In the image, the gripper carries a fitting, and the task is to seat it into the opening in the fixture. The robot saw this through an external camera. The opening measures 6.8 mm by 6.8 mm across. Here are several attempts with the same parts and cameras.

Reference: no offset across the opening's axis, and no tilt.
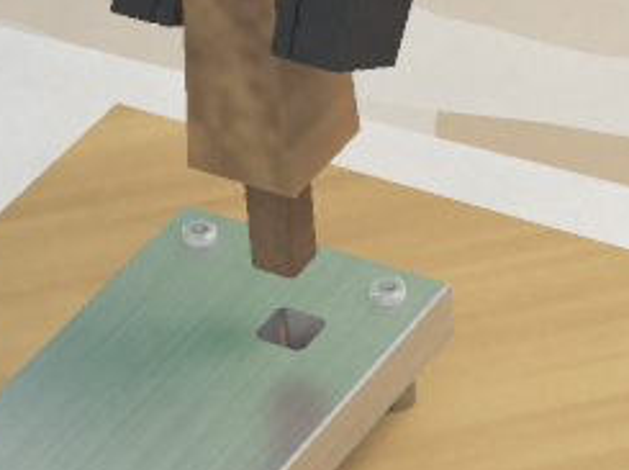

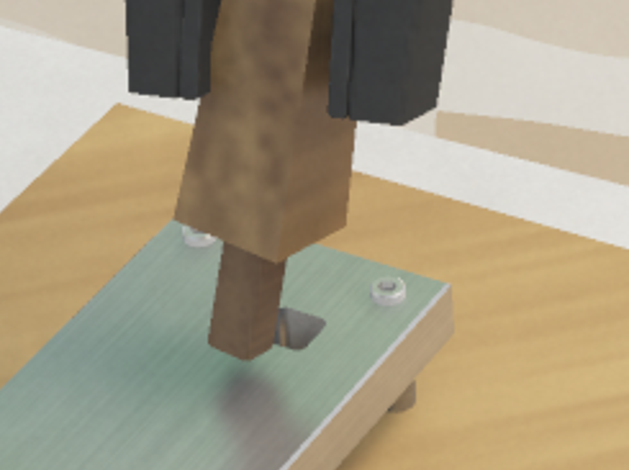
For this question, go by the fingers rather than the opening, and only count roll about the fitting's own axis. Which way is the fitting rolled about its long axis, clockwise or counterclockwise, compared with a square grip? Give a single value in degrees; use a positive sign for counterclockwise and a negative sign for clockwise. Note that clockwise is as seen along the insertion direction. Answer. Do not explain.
-13
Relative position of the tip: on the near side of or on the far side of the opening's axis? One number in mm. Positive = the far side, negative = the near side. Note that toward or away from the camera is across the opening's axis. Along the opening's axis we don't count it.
-6.9
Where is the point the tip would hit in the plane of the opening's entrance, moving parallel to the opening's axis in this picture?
(242, 369)

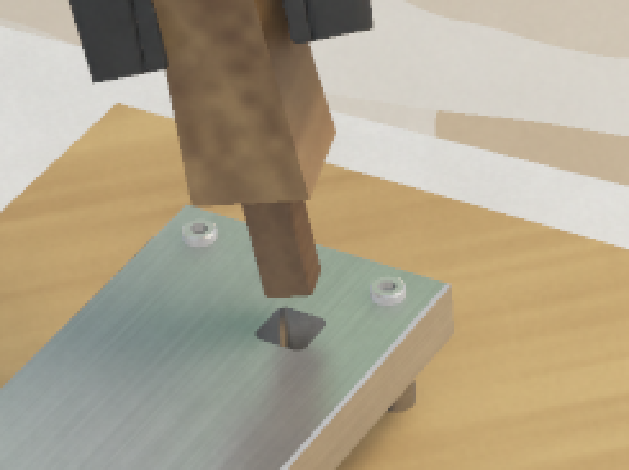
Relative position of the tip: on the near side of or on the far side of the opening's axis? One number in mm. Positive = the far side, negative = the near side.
1.2
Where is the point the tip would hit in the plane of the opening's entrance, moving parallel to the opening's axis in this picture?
(297, 322)

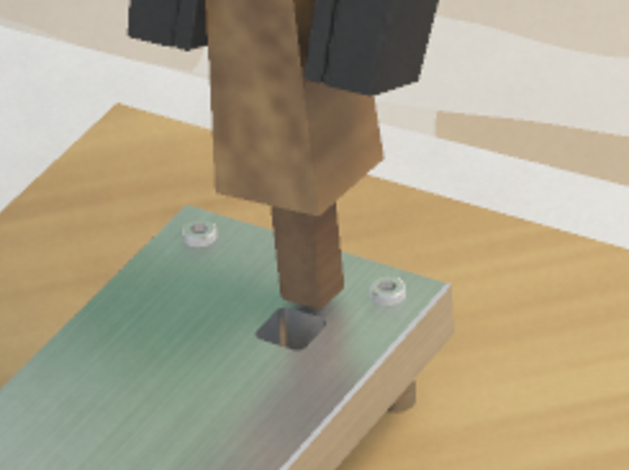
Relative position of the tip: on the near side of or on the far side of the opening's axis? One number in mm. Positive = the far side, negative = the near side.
4.7
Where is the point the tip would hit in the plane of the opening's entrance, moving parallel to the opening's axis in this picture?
(313, 302)

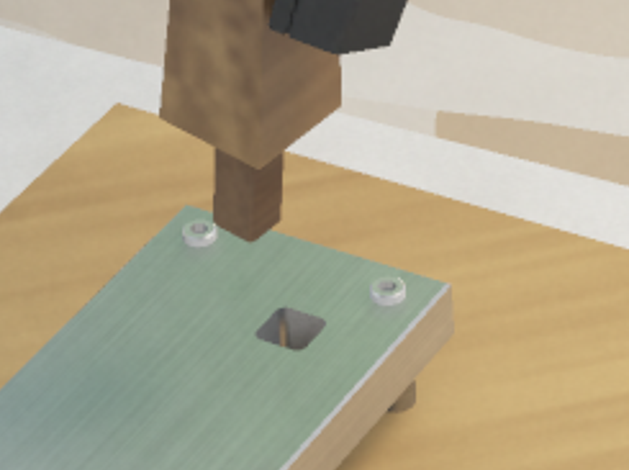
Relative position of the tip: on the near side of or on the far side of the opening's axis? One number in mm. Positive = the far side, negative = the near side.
-6.1
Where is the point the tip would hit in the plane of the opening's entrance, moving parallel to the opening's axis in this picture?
(260, 363)

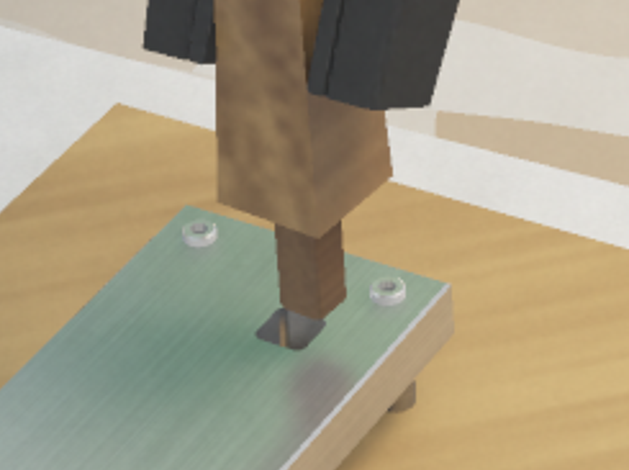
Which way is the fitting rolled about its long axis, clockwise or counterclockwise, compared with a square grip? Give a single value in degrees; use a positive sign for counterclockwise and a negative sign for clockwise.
-5
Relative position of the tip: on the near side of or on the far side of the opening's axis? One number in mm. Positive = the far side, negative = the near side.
-2.1
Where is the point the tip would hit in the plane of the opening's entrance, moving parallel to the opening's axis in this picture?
(316, 337)

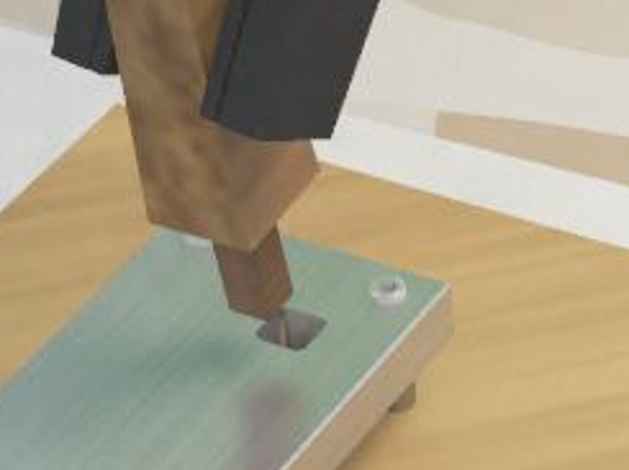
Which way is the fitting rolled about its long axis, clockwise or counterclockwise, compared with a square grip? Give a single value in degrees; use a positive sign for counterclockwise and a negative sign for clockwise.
6
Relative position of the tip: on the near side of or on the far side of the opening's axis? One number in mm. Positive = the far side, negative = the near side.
-3.7
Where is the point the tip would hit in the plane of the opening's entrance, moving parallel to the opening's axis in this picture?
(266, 349)

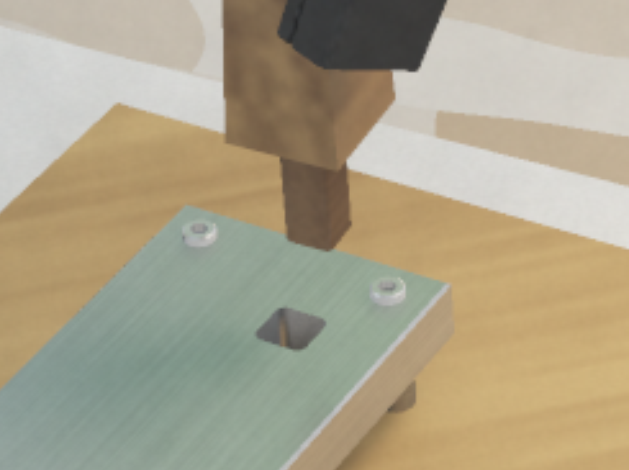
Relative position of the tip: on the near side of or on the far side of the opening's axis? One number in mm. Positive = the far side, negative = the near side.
-2.1
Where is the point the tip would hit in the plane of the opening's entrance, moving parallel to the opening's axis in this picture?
(328, 337)
